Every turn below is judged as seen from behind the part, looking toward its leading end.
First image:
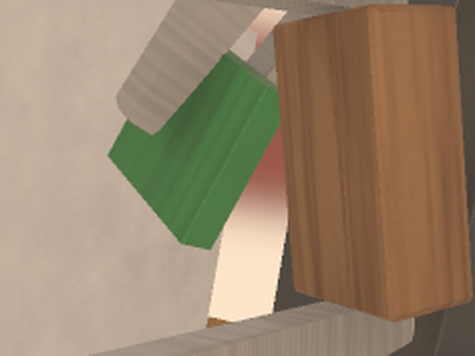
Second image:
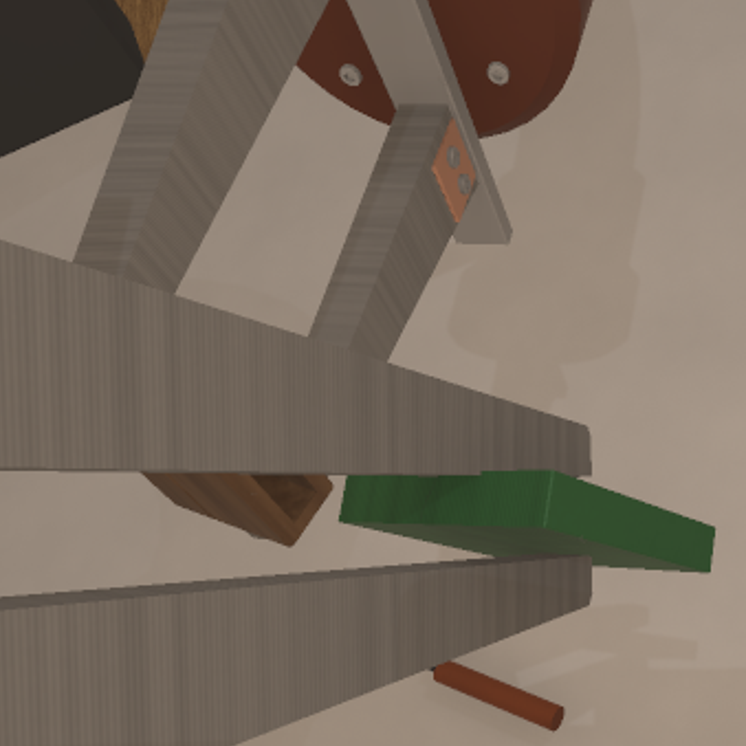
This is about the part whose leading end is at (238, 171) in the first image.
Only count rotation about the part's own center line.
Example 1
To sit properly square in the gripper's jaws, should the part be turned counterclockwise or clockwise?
counterclockwise
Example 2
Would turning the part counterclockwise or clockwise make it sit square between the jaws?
counterclockwise
